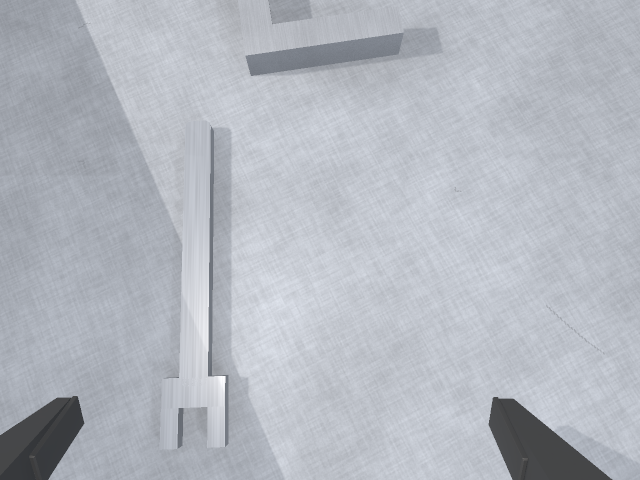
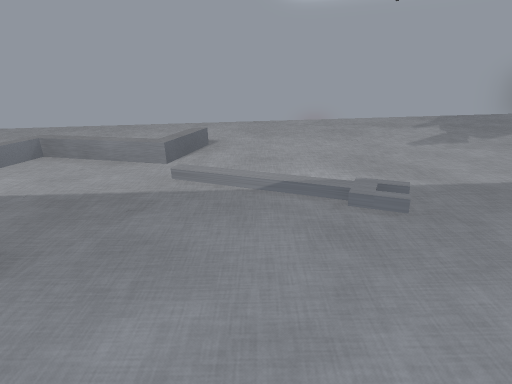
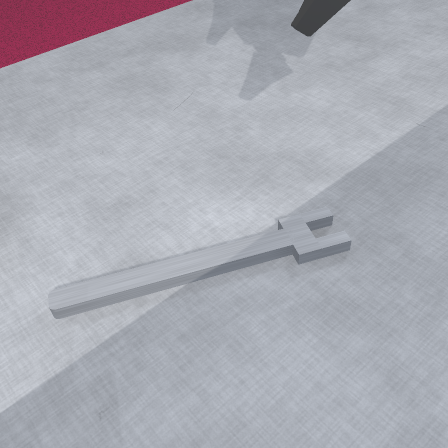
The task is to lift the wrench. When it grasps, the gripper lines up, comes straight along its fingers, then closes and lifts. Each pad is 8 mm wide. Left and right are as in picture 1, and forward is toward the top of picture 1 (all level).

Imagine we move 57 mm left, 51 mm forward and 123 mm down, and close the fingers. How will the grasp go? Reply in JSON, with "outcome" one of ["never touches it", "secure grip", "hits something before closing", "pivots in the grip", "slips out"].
{"outcome": "secure grip"}

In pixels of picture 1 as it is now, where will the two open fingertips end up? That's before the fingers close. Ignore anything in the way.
(102, 278) and (292, 278)

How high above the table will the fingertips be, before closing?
3 mm

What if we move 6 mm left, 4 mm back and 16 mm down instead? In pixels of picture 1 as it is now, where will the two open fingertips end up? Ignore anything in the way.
(87, 416) and (449, 417)

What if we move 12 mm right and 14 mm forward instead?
(134, 351) and (533, 351)
